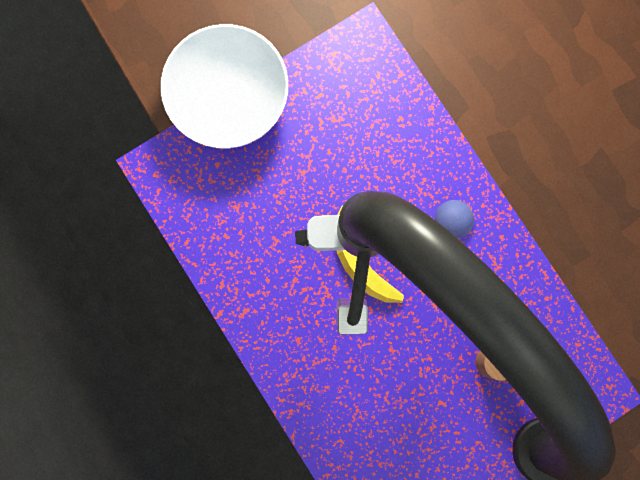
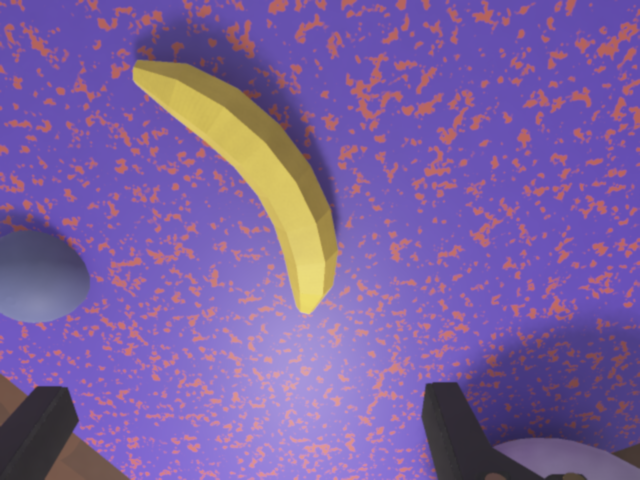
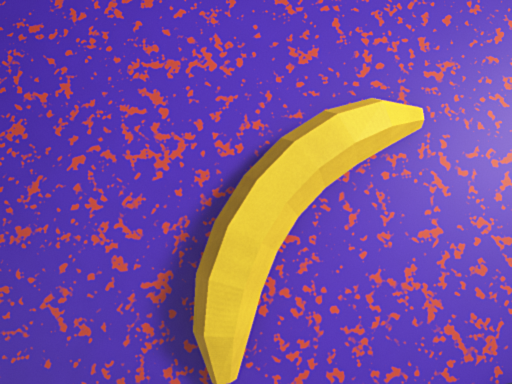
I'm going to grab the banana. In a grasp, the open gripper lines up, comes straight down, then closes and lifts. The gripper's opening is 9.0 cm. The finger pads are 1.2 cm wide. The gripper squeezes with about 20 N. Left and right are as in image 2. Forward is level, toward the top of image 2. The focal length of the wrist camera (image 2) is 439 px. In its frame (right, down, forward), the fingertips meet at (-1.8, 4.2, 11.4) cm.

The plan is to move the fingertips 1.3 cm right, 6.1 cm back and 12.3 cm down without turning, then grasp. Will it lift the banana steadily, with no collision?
No

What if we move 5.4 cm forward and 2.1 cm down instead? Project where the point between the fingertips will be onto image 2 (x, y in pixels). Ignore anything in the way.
(244, 174)

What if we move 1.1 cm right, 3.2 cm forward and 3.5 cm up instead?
(276, 428)
